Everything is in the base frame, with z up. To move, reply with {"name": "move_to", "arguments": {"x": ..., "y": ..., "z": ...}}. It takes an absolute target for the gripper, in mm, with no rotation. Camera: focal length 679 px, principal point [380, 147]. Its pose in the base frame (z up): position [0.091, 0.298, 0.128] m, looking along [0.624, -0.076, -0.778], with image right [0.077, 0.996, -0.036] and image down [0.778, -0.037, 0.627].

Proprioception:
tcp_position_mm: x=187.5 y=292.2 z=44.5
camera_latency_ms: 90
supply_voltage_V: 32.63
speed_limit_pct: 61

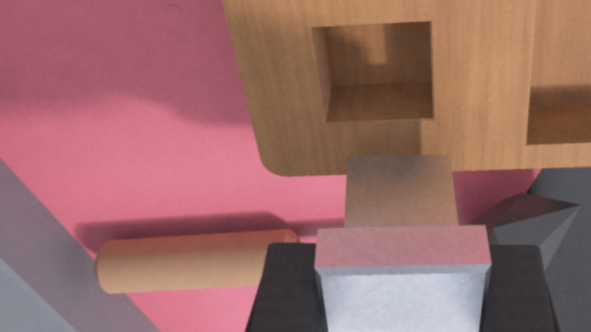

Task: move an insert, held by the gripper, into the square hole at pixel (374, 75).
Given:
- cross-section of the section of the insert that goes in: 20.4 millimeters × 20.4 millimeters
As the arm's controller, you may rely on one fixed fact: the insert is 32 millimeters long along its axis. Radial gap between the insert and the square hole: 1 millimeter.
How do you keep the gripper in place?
{"name": "move_to", "arguments": {"x": 187.5, "y": 292.2, "z": 44.5}}

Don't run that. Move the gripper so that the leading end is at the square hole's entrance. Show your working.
Now at x=187.5 y=292.2 z=44.5
Move by x=-23.8 y=-3.5 z=-7.9
x: 187.5 - 23.8 = 163.7
y: 292.2 - 3.5 = 288.7
z: 44.5 - 7.9 = 36.6
Final answer: {"name": "move_to", "arguments": {"x": 163.7, "y": 288.7, "z": 36.6}}
